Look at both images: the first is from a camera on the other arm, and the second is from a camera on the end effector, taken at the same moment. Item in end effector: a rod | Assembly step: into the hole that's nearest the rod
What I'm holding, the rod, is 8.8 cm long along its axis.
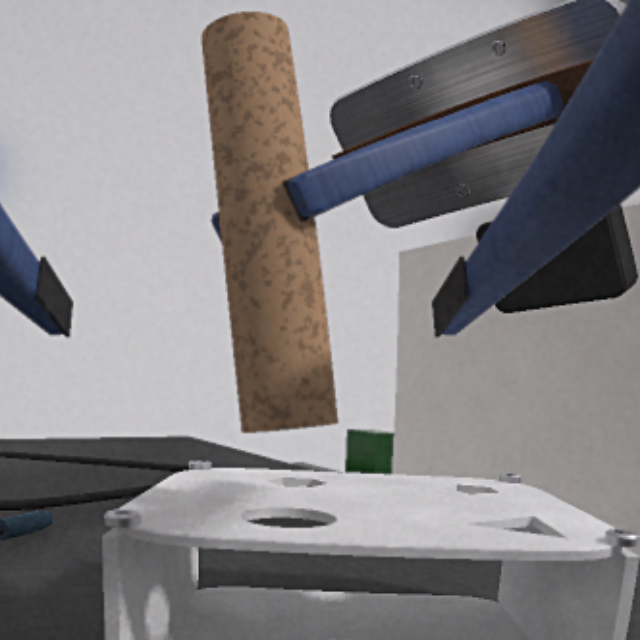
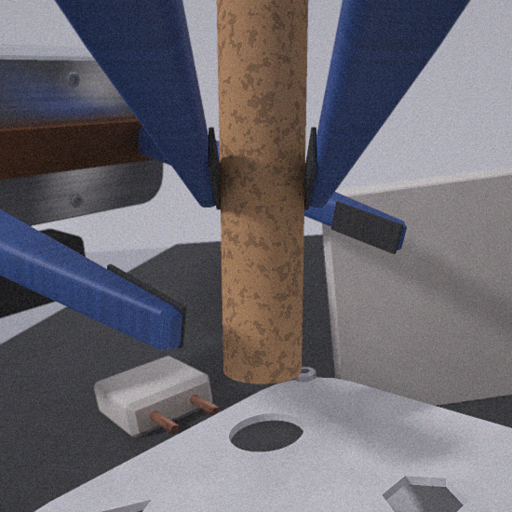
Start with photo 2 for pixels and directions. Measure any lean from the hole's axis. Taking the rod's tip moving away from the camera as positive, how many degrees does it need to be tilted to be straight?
3.7°

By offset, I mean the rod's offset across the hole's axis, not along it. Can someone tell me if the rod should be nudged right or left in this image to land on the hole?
It should be nudged left.

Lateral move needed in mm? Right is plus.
-1.1 mm

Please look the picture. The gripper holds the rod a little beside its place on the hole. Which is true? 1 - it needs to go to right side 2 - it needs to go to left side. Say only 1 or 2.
2

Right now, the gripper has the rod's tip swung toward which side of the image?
Left
